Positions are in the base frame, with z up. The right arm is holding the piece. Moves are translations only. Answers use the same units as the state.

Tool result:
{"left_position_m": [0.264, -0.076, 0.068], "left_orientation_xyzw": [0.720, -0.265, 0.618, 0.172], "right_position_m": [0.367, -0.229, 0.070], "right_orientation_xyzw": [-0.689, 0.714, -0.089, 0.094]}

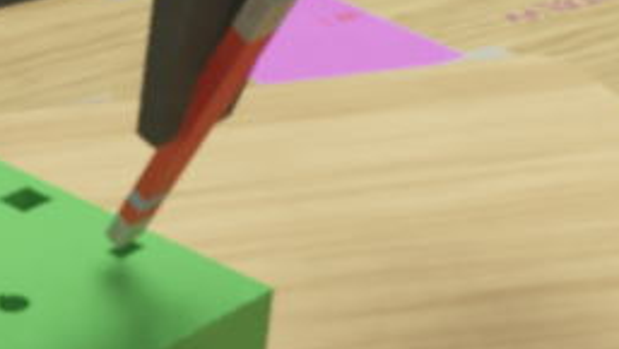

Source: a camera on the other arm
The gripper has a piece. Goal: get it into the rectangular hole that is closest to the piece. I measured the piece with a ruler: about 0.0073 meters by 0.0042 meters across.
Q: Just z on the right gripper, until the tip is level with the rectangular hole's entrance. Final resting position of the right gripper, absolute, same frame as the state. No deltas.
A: [0.367, -0.229, 0.063]
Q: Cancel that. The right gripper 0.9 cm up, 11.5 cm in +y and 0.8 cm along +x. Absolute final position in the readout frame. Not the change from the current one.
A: [0.375, -0.114, 0.079]
